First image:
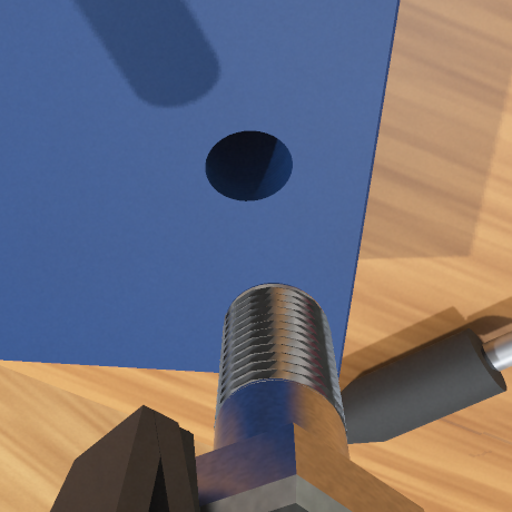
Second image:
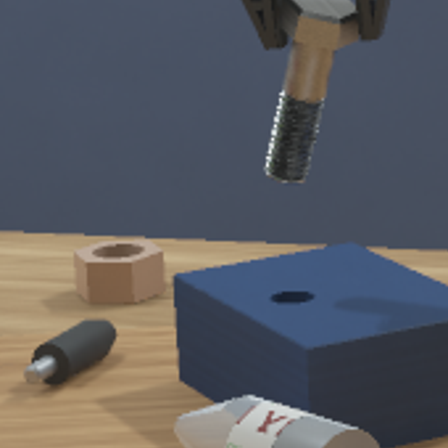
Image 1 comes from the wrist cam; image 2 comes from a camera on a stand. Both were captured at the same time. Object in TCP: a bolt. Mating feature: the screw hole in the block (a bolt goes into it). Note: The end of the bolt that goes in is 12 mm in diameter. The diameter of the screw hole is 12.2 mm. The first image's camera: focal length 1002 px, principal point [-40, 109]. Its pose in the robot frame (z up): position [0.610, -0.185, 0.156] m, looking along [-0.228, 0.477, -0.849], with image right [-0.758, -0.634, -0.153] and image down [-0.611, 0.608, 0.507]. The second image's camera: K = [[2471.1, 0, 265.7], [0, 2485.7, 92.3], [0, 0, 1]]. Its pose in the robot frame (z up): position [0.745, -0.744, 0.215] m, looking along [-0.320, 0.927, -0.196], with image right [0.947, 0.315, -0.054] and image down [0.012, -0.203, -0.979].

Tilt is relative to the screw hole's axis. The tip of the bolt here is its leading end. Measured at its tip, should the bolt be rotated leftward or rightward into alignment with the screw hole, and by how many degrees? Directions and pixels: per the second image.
Rightward, 14°
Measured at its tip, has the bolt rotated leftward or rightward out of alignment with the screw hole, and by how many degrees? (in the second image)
Leftward, 14°
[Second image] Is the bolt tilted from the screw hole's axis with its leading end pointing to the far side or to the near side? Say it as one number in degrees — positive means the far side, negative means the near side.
14
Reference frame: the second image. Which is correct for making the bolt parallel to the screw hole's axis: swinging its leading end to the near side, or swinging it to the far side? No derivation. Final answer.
near side
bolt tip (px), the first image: [275, 328]
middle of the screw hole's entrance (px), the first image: [248, 166]
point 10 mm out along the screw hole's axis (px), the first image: [255, 207]
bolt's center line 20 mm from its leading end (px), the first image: [278, 412]
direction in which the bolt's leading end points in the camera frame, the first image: [0.28, -0.20, 0.94]
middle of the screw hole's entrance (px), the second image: [292, 297]
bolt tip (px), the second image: [285, 174]
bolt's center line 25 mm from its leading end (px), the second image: [304, 90]
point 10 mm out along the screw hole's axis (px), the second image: [290, 261]
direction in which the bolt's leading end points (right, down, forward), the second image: [-0.19, 0.89, 0.42]
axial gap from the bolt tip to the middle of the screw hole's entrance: 33.8 mm
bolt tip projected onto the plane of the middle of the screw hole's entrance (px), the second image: [292, 297]
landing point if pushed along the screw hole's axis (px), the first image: [248, 166]
